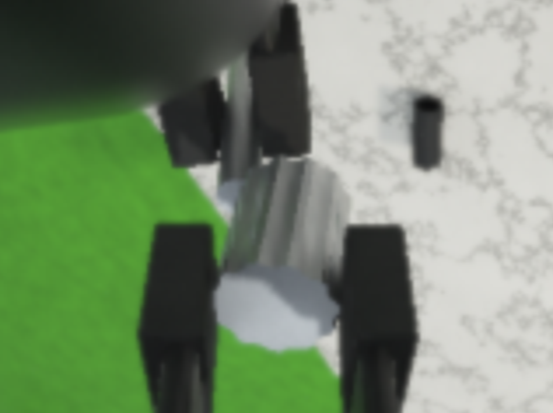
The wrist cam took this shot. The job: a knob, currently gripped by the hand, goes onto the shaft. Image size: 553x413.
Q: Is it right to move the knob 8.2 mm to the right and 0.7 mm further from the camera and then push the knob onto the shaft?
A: Not yet. That move goes the wrong way. Swing the knob's rear end 7 deg to the right, pivoting on its leading end. Move the knob 8.2 mm to the left and 0.7 mm further from the camera. Then push it straight on.

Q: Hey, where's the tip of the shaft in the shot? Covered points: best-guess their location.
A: (239, 197)

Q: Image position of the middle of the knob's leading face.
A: (294, 200)

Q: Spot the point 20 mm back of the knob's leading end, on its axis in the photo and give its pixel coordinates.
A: (275, 301)

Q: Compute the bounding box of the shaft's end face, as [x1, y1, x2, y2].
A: [215, 179, 262, 214]

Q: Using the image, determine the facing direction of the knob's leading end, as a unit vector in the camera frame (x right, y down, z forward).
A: [0.17, -0.69, 0.70]

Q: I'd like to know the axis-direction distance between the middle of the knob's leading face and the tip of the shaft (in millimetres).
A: 1.3 mm

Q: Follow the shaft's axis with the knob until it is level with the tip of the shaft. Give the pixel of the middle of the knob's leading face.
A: (294, 195)
